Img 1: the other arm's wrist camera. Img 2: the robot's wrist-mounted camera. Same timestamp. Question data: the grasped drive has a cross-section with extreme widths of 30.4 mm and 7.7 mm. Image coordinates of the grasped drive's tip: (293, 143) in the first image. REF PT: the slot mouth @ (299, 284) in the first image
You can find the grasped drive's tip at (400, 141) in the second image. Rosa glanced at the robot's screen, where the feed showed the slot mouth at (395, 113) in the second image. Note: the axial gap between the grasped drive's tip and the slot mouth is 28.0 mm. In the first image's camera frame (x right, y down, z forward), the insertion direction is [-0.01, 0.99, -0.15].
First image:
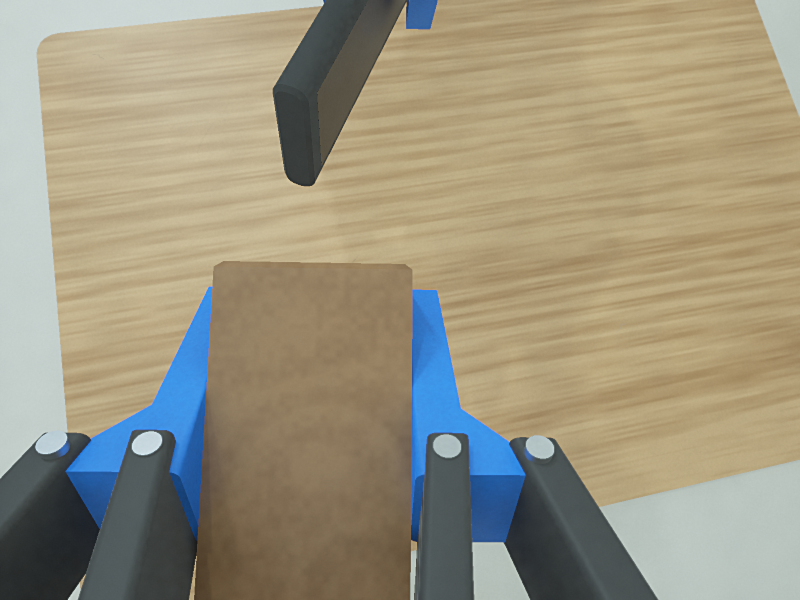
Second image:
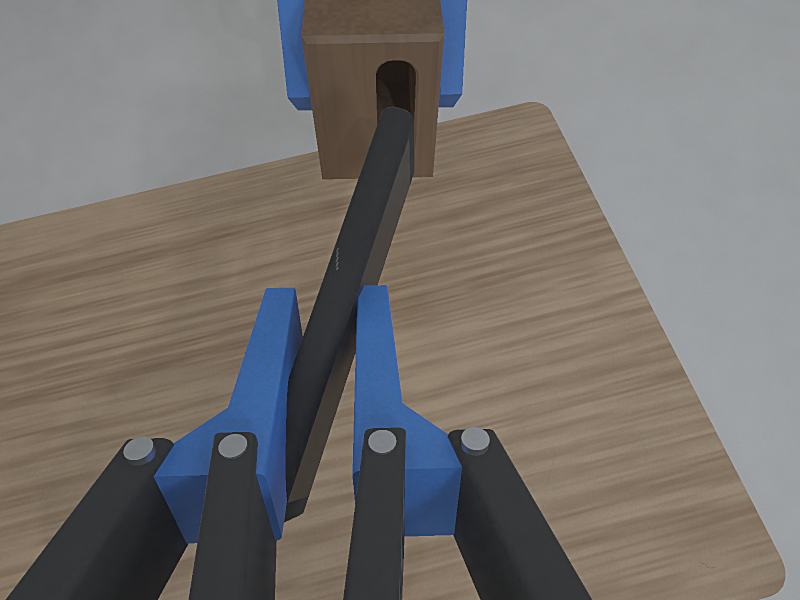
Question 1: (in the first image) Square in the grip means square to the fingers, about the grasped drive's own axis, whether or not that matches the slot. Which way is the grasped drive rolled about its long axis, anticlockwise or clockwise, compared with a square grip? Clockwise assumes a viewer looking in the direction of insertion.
Anticlockwise
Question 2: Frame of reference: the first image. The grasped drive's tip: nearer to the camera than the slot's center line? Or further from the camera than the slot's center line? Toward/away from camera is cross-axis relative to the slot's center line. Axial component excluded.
Nearer
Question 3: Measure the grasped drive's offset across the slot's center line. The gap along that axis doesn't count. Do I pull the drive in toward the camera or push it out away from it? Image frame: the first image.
Push it out away from the camera, 14.1 mm.
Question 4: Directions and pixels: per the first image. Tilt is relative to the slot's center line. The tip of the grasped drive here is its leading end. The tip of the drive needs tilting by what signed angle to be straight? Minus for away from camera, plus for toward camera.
-15°
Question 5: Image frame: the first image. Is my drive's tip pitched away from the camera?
No.
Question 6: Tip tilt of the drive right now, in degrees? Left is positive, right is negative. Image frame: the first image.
+21°
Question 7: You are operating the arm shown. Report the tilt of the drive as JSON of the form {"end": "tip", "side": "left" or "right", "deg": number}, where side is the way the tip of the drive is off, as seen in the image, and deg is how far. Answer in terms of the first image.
{"end": "tip", "side": "left", "deg": 21}
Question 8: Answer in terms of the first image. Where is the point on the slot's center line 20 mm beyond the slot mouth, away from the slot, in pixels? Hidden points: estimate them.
(302, 201)
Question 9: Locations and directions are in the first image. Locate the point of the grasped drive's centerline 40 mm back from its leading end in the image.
(358, 25)
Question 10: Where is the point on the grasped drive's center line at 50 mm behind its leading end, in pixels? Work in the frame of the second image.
(338, 327)
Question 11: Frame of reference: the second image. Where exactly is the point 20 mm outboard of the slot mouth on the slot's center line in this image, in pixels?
(398, 160)
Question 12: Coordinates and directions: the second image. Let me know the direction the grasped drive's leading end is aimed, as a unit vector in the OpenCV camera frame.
[0.29, -0.93, 0.23]
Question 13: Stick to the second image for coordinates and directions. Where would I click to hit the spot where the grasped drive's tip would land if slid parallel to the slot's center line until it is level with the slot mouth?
(396, 71)
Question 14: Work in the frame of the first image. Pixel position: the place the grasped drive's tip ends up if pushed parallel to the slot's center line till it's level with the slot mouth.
(288, 271)
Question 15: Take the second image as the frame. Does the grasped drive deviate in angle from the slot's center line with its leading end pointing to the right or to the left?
Right
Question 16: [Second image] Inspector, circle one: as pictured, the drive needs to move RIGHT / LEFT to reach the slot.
Left
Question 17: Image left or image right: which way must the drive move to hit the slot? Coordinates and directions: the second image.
Image left
